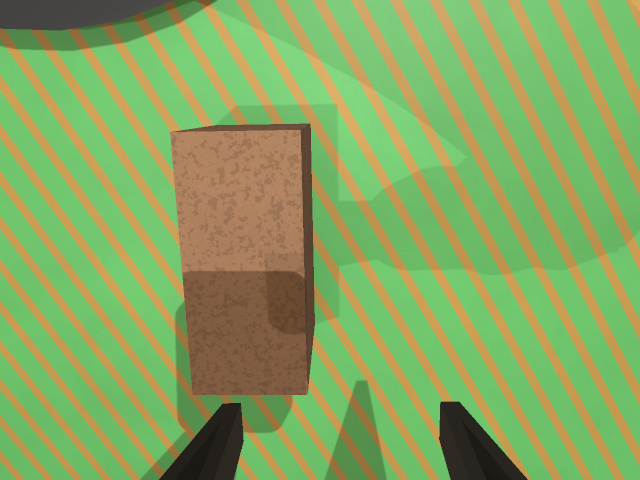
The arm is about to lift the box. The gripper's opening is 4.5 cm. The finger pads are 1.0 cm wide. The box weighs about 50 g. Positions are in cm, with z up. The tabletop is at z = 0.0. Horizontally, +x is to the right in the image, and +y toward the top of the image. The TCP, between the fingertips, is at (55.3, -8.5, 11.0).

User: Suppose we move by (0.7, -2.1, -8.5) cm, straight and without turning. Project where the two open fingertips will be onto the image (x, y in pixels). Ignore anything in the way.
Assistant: (298, 345) and (413, 344)

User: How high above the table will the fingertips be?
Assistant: 2.5 cm

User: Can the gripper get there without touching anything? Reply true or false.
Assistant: false

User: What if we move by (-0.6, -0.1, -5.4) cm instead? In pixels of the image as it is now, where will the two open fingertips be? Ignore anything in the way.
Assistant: (252, 329) and (389, 327)

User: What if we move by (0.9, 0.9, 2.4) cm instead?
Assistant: (266, 457) and (519, 456)

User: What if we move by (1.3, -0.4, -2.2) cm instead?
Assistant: (304, 389) and (472, 388)

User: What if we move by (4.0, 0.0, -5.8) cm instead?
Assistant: (393, 323) and (529, 321)
